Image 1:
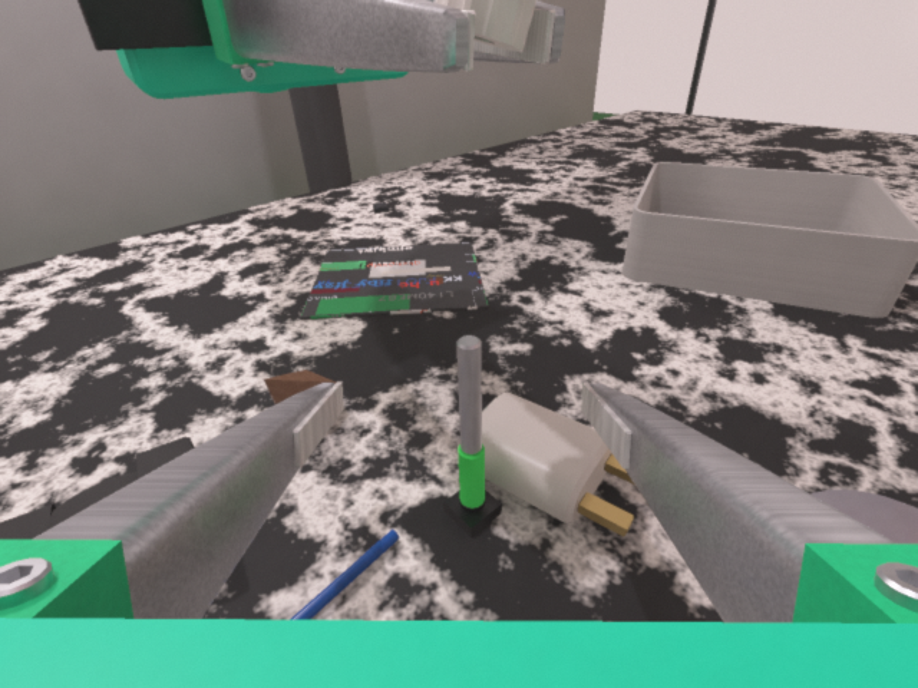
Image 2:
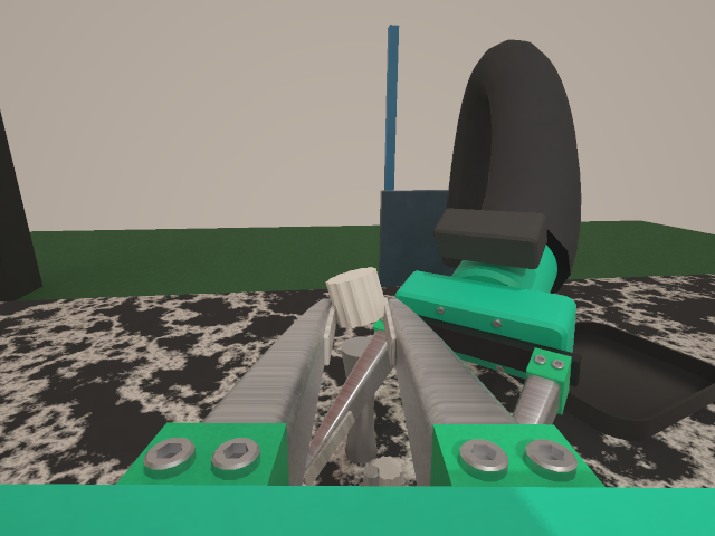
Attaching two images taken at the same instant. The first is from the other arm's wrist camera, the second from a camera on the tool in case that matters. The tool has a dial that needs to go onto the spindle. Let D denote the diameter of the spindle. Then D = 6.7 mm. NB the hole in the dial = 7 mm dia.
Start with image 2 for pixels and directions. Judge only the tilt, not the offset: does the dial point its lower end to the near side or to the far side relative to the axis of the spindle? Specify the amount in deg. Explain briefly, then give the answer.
Lower end at (362, 317)
10 mm back along its center line: (355, 292)
If it were straight, that would be at (363, 292)
The difference has a component of 0.9 px to the far side
At about 0.95 px/mm, that's 0.9 / 0.95 = 0.9 mm
Its top leans asin(0.9 / 10) = 5° that way, so its lower end points to the near side
=> Near side, 5 deg

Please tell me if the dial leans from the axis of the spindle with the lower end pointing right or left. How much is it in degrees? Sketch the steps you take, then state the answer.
Lower end at (362, 317)
10 mm back along its center line: (355, 292)
If it were straight, that would be at (363, 292)
The difference has a component of 7.6 px left
At about 2.77 px/mm, that's 7.6 / 2.77 = 2.7 mm
Its top leans asin(2.7 / 10) = 16° that way, so its lower end points right
=> Right, 16 deg
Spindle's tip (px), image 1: (468, 340)
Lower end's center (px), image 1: (477, 38)
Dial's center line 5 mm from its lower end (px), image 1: (484, 8)
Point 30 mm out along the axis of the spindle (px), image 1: (466, 235)
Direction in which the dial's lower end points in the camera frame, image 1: [-0.25, 0.85, 0.47]
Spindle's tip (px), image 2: (371, 470)
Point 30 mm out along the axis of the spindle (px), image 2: (372, 408)
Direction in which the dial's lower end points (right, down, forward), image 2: [0.27, 0.95, 0.17]
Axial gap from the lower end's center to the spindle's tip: 69.4 mm
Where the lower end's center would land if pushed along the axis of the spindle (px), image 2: (361, 470)
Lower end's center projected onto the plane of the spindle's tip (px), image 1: (479, 334)

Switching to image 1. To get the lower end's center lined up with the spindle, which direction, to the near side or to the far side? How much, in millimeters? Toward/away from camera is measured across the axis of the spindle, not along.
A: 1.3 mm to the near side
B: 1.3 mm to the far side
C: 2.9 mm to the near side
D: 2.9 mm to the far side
C

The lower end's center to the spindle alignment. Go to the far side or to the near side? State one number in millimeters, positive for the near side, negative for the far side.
2.9
